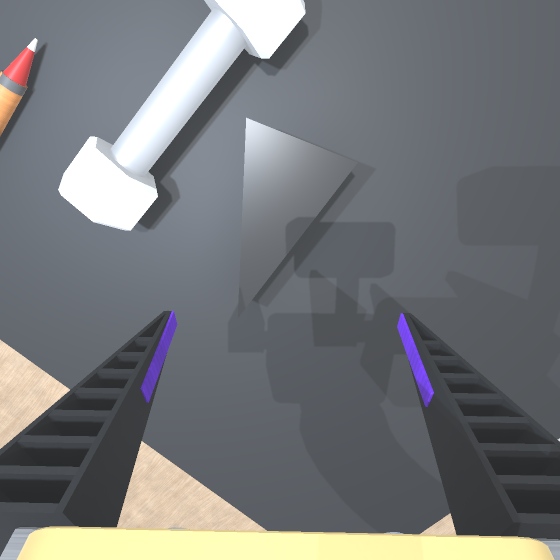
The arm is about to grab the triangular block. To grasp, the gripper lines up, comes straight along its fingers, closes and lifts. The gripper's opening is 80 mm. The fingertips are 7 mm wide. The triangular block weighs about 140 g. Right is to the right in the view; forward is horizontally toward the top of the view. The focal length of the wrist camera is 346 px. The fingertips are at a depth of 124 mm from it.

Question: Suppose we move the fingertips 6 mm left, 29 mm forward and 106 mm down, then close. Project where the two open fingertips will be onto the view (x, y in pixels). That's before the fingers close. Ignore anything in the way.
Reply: [214, 209] and [341, 210]

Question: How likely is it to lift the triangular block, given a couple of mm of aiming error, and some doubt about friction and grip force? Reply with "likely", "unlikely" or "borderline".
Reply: likely

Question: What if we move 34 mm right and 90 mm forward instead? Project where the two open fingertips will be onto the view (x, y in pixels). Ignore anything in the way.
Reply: [267, 26] and [553, 24]

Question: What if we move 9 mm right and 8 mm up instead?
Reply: [193, 327] and [432, 330]

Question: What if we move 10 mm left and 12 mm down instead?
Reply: [161, 305] and [364, 307]

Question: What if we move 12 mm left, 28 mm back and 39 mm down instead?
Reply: [180, 338] and [343, 340]

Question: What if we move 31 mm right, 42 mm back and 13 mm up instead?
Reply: [259, 440] and [485, 444]

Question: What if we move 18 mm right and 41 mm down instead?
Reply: [240, 284] and [411, 285]

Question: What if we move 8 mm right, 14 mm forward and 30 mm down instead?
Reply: [212, 259] and [398, 260]

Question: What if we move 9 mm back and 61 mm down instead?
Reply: [212, 288] and [362, 289]
